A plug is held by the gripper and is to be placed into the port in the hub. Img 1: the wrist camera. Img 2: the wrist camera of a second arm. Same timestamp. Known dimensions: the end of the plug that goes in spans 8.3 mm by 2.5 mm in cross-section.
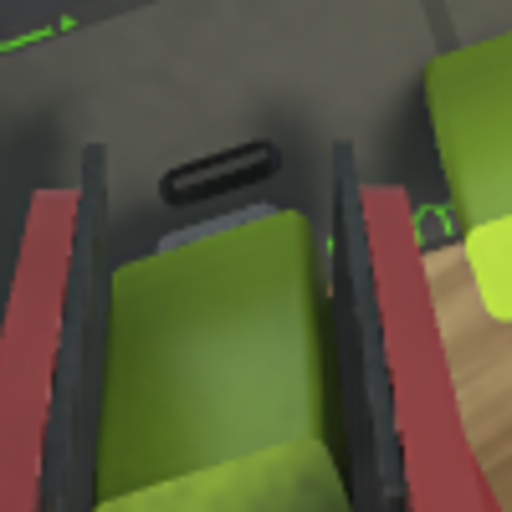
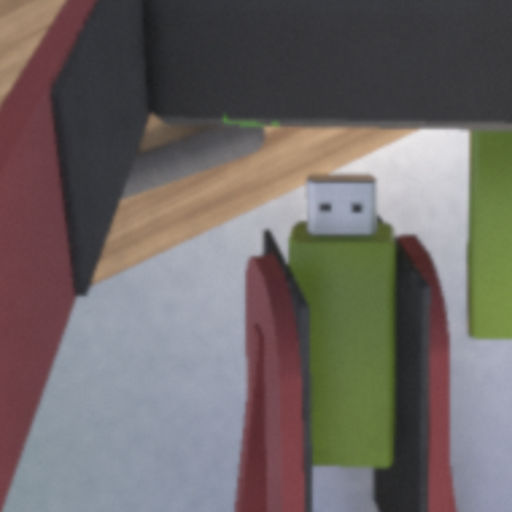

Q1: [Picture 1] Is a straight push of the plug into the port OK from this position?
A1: Yes. It's lined up and straight, so guide it straight in.
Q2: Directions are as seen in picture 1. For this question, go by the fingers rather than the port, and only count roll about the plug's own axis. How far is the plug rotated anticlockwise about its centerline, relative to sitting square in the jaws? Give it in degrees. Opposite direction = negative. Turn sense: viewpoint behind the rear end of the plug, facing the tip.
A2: 20
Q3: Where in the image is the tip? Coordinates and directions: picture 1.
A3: [219, 235]
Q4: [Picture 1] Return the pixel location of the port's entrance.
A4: [220, 173]
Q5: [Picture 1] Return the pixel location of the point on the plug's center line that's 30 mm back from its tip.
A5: [221, 453]
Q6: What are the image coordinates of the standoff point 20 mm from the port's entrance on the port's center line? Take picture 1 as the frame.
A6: [219, 291]
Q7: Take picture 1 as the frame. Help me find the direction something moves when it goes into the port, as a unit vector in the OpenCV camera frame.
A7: [0.00, -0.40, 0.92]
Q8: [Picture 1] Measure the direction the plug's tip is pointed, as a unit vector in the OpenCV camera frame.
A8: [-0.01, -0.40, 0.92]
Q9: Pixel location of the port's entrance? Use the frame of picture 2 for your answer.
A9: [340, 87]
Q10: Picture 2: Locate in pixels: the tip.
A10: [341, 177]
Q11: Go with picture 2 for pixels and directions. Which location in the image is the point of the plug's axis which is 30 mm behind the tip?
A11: [344, 401]
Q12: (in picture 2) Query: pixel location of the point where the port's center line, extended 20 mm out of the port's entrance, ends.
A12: [341, 246]
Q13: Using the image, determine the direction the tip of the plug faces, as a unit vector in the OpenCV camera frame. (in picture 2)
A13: [0.00, -0.96, -0.27]
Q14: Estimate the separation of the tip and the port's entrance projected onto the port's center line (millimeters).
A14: 11 mm
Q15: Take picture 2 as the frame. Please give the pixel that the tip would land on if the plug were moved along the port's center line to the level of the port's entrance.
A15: [341, 87]
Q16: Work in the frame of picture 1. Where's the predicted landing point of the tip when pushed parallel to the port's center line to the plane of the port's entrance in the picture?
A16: [220, 173]
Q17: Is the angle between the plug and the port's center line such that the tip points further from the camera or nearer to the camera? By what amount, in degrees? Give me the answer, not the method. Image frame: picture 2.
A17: 0°
